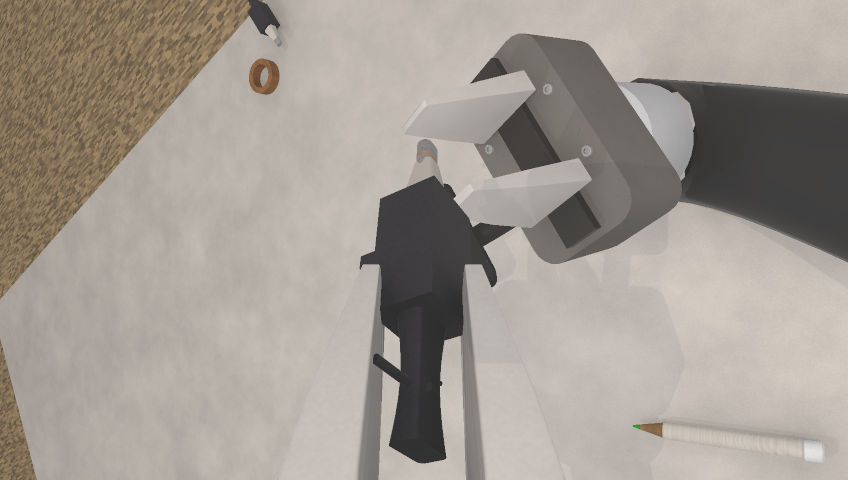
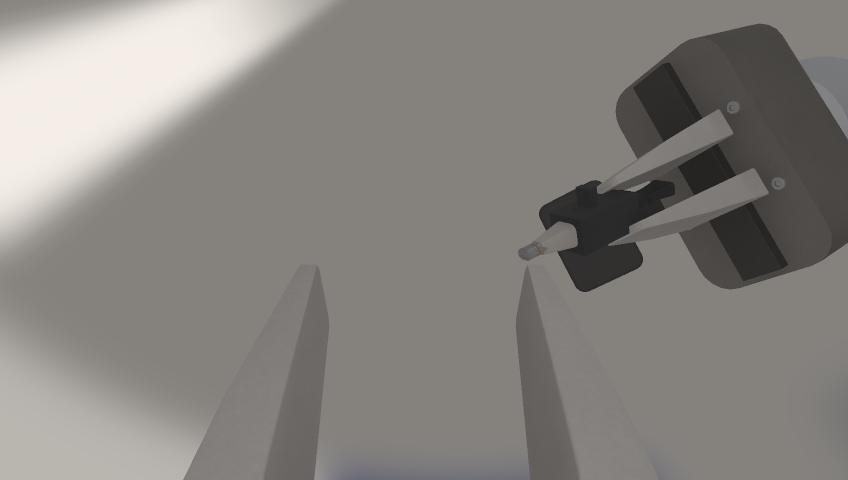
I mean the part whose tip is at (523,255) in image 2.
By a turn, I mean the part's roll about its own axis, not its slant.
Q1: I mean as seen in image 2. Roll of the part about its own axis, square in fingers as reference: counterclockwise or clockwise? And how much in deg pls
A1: 31.8° clockwise

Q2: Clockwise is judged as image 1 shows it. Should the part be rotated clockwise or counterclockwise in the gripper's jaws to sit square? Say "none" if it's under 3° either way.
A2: clockwise

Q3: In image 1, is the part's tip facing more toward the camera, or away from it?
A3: away
